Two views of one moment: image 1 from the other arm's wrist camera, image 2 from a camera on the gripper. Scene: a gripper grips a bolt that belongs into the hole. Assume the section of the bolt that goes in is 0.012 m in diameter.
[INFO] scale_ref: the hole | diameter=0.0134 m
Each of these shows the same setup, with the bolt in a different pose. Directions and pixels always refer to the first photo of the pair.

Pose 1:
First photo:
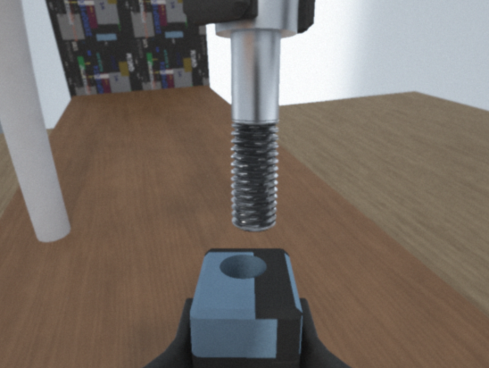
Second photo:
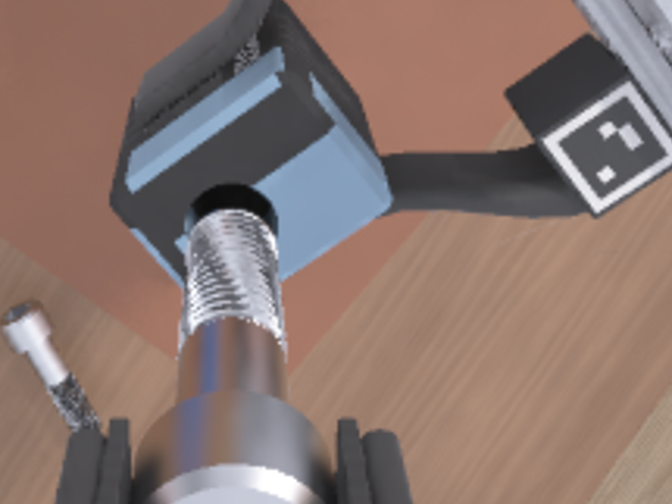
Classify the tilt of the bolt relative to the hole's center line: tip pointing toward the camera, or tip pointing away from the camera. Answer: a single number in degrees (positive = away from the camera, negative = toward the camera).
-0.1
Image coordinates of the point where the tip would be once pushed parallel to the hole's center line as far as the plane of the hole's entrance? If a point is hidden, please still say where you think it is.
(253, 270)
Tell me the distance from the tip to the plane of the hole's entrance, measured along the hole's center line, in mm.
14.1 mm

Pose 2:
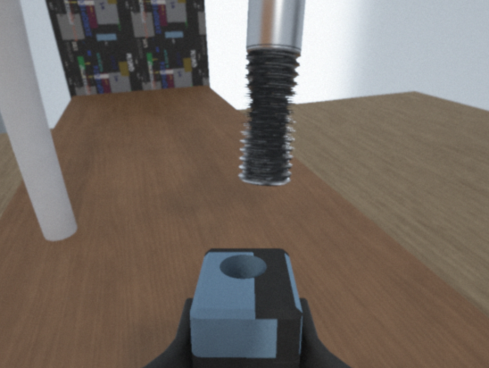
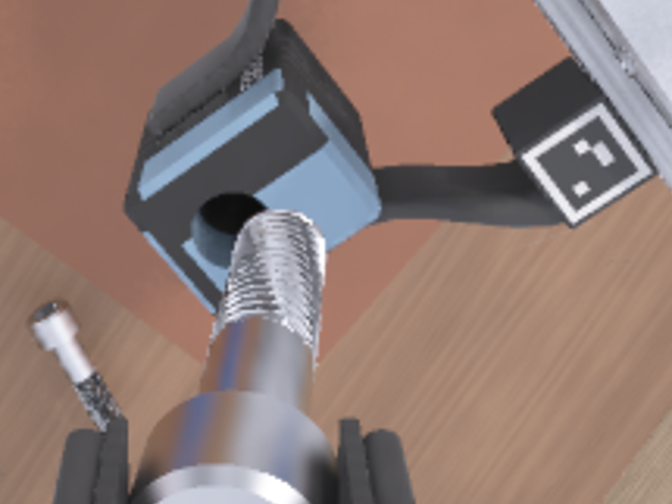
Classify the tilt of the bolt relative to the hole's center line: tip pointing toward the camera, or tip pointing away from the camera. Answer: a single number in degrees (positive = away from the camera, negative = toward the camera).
-4.6
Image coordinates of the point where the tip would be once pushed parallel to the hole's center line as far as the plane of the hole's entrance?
(262, 292)
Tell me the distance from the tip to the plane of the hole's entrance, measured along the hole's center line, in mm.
28.8 mm

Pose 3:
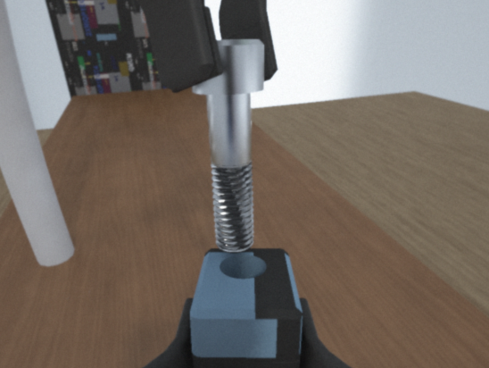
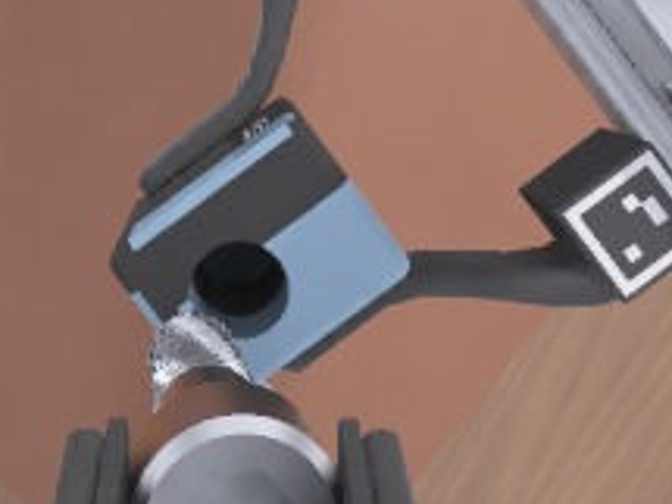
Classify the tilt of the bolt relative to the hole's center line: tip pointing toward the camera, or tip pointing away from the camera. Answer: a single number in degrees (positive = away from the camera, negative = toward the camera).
+5.8
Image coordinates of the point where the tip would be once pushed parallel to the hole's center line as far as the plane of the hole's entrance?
(235, 249)
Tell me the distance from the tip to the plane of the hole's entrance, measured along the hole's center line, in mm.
2.2 mm

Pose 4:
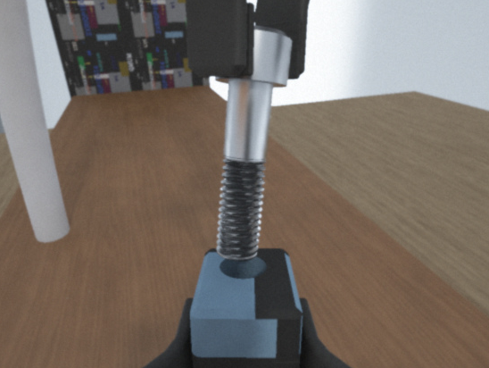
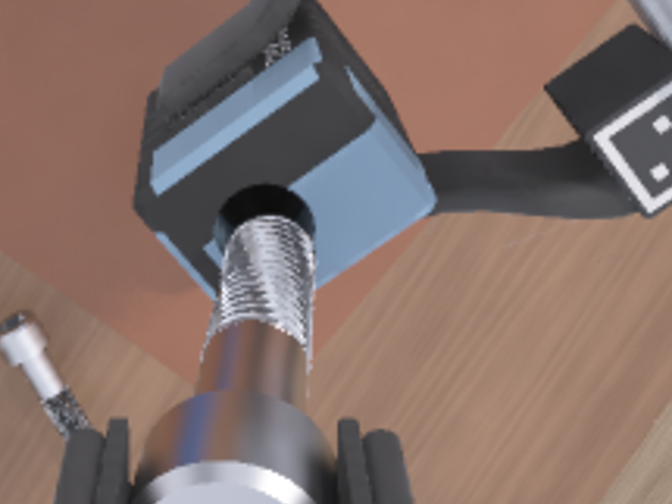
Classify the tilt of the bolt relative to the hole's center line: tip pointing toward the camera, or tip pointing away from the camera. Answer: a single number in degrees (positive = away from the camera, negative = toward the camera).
-4.9
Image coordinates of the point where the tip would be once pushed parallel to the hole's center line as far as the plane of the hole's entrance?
(236, 265)
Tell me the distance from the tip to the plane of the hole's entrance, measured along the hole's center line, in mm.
3.9 mm

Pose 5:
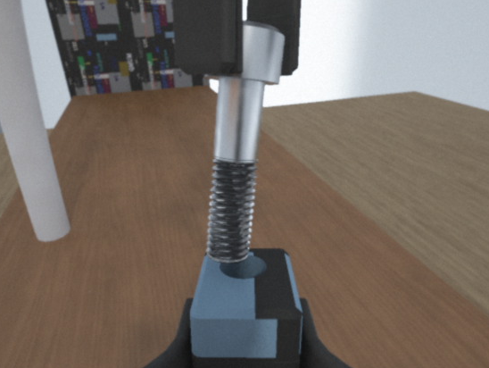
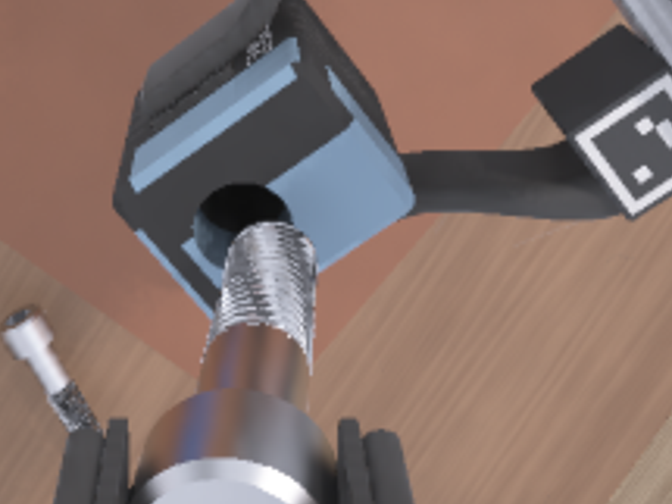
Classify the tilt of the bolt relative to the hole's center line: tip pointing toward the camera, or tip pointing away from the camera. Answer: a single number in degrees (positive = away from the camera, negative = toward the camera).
-3.4
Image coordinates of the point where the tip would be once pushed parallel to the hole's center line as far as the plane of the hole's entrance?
(227, 268)
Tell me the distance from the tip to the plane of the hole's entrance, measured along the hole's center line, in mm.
4.4 mm

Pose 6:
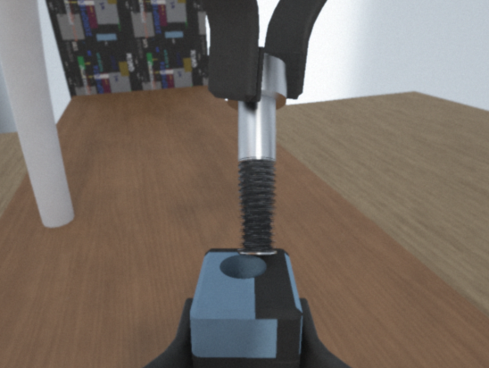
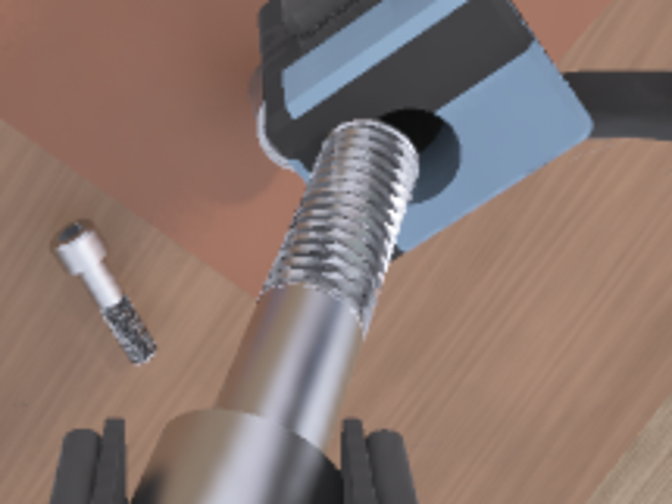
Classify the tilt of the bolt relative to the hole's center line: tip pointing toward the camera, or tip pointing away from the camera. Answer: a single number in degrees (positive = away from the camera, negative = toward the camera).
-24.5
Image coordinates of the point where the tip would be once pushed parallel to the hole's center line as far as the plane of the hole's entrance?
(257, 261)
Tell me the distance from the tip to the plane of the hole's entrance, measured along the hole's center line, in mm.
2.4 mm
